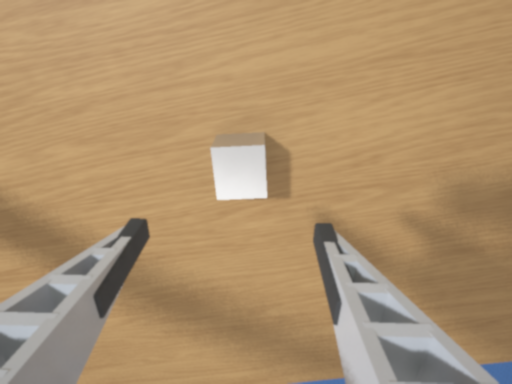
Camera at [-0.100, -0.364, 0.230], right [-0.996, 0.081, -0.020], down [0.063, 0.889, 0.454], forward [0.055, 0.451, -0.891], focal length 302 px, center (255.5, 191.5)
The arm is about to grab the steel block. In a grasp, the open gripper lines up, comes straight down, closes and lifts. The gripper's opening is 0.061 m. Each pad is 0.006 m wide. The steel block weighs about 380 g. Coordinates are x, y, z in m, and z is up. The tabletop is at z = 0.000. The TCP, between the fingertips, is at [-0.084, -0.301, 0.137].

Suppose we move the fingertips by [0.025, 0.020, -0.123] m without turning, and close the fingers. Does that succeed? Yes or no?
No

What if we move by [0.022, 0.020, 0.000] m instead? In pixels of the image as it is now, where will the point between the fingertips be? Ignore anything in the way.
[182, 274]

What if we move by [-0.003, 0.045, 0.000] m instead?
[250, 315]

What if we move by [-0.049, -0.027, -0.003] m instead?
[368, 149]

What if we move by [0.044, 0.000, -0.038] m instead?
[150, 190]
